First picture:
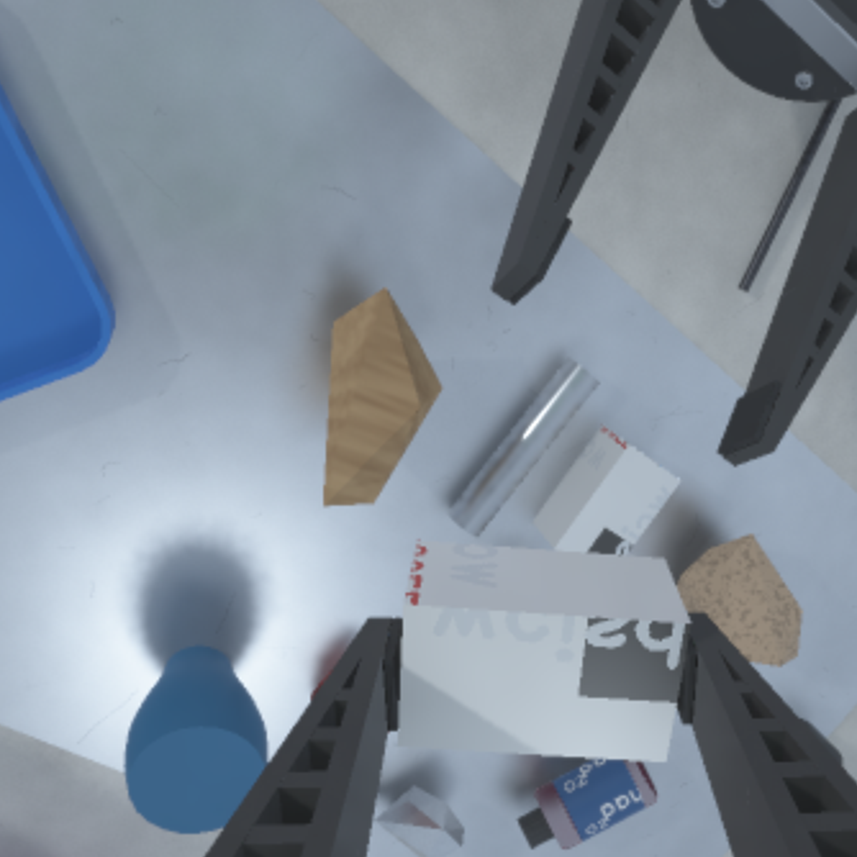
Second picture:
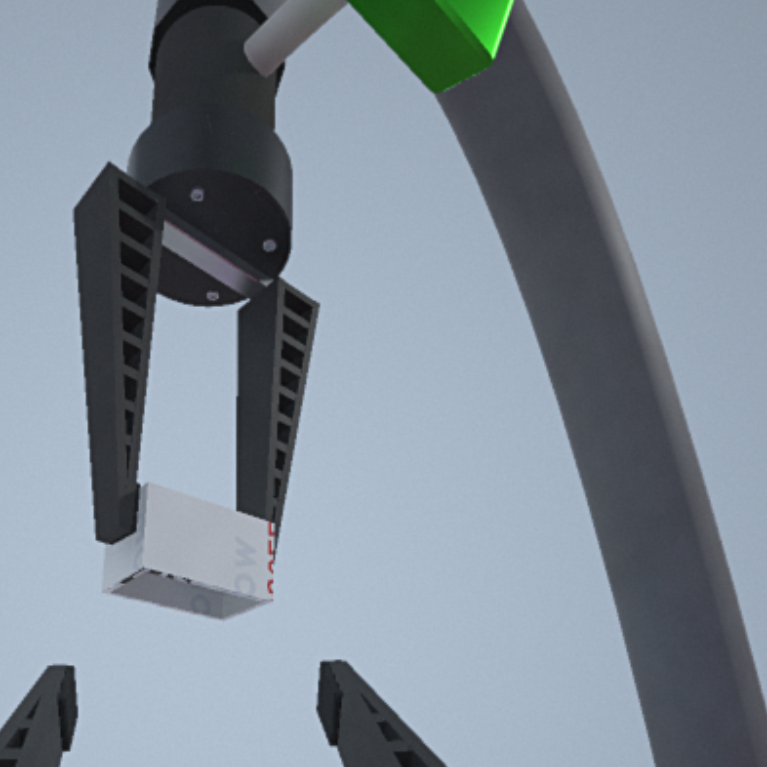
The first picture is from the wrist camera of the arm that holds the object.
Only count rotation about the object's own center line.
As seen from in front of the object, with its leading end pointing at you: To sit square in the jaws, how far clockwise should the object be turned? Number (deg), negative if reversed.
5
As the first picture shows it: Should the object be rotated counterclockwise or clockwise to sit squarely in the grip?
Counterclockwise
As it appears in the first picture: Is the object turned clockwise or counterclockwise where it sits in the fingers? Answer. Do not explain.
Clockwise
